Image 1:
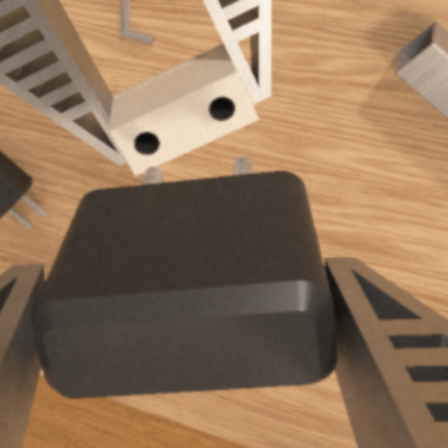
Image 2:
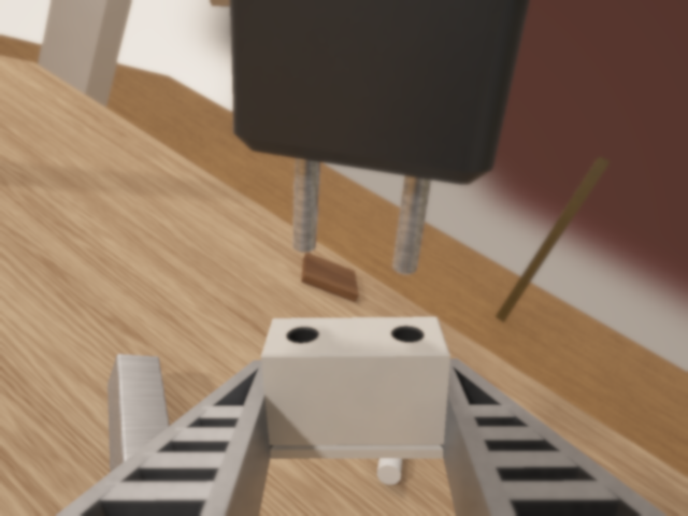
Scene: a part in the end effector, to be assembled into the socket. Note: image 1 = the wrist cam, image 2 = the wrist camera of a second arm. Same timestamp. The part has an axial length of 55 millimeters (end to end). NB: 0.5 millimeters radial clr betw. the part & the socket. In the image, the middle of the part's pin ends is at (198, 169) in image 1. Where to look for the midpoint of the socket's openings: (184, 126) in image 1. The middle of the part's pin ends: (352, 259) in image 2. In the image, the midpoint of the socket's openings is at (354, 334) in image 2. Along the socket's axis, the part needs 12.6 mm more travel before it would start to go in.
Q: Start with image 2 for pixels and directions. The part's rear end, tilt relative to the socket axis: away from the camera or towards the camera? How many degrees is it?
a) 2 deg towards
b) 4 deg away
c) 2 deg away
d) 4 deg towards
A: d
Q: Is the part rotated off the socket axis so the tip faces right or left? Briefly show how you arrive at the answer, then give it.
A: Tip at (352, 259)
30 mm back along its center line: (369, 84)
If it were straight, that would be at (350, 82)
The difference has a component of 18.1 px right
At about 6.44 px/mm, that's 18.1 / 6.44 = 2.8 mm
Its rear end leans asin(2.8 / 30) = 5° that way, so its tip points left
So: Left
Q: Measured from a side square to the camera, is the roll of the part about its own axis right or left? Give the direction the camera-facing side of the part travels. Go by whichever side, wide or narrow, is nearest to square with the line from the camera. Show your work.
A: Across its tip, its midline runs from (293, 246) to (415, 272)
Square to the camera, that would run from (289, 253) to (416, 265)
So it's rolled about 15° left
So: Left
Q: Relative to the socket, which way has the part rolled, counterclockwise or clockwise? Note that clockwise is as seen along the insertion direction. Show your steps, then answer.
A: Across its tip, its midline runs from (293, 246) to (415, 272)
Matched to the socket, that would run from (288, 254) to (416, 264)
So it's rolled about 17° clockwise
So: Clockwise
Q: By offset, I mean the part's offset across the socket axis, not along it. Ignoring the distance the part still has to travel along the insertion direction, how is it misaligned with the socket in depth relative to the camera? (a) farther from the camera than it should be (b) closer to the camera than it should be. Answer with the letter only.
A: a
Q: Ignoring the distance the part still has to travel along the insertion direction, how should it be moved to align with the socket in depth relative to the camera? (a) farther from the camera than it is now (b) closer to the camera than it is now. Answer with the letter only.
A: b
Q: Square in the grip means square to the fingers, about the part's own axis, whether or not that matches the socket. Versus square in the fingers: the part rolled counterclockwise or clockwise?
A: Counterclockwise
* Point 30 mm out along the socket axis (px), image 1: (192, 193)
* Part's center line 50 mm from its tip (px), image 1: (182, 332)
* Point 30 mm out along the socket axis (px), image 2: (353, 169)
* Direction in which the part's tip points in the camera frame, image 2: [-0.07, 0.90, 0.44]
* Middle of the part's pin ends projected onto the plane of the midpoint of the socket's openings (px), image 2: (353, 320)
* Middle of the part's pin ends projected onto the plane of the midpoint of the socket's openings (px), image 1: (194, 143)
